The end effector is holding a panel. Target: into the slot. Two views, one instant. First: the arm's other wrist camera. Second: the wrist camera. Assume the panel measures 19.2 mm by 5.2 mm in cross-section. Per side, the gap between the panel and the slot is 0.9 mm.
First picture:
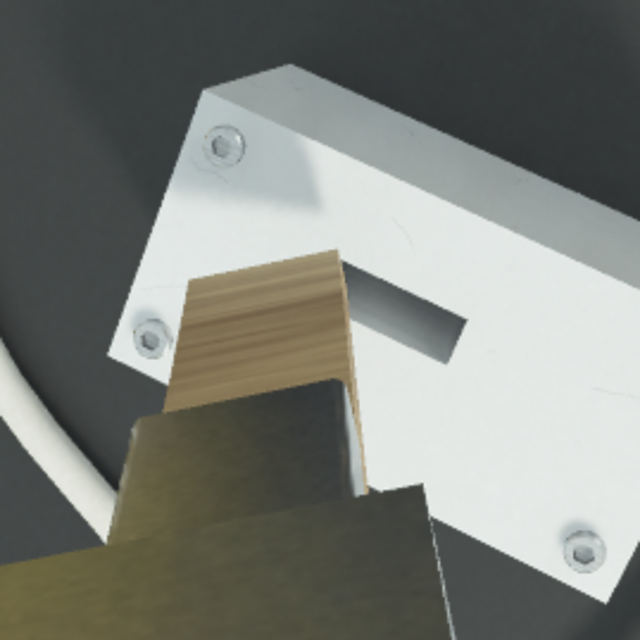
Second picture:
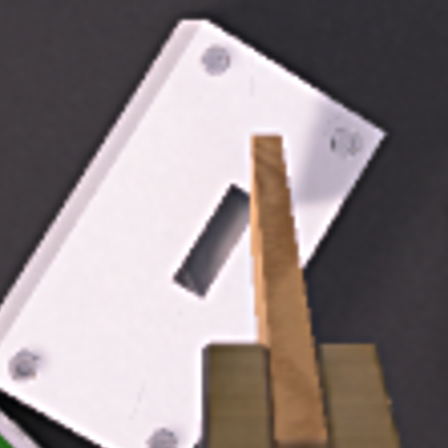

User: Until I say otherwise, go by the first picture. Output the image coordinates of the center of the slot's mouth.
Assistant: x=384, y=308
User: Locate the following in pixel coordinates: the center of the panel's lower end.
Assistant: x=267, y=282
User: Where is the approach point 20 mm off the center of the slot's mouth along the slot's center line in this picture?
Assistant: x=342, y=346
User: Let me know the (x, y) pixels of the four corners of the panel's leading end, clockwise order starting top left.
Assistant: x=188, y=279, x=338, y=247, x=346, y=286, x=198, y=317
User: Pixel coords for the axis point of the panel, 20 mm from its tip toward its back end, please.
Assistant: x=265, y=335
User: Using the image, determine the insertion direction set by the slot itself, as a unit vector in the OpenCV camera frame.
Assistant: [0.31, -0.26, 0.91]
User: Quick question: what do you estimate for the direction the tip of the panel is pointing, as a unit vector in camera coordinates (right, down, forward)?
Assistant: [0.00, -0.35, 0.94]
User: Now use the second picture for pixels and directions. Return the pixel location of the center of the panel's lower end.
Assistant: x=265, y=184
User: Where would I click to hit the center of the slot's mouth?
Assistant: x=217, y=241
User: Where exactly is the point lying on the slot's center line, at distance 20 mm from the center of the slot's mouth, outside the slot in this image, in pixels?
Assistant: x=235, y=263
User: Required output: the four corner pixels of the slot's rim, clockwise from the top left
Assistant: x=231, y=182, x=263, y=201, x=202, y=299, x=170, y=280
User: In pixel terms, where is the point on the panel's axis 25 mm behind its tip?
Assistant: x=272, y=252
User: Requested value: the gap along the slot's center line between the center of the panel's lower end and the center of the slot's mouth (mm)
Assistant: 10.2
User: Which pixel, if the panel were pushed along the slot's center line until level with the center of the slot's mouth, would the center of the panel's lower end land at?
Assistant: x=254, y=177
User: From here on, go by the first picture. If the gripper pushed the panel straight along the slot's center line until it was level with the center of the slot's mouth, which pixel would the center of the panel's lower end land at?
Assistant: x=291, y=266
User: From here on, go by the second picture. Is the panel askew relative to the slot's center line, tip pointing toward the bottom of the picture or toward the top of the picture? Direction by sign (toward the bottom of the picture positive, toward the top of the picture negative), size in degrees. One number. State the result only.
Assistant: -16
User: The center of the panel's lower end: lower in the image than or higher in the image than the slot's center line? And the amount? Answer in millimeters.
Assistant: 11.6 mm higher
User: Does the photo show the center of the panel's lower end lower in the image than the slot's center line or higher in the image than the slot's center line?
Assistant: higher
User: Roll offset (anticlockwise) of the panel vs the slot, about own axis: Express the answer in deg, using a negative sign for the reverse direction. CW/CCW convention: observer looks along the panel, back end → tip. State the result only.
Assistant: 33
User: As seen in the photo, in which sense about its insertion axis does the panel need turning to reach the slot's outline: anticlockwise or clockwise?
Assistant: clockwise
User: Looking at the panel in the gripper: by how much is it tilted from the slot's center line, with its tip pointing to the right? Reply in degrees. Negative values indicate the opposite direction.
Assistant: 8
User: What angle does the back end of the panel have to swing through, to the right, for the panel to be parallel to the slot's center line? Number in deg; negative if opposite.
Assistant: 8
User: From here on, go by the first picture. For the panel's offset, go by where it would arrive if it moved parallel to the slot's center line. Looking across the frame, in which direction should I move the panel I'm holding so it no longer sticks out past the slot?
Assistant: To the right.
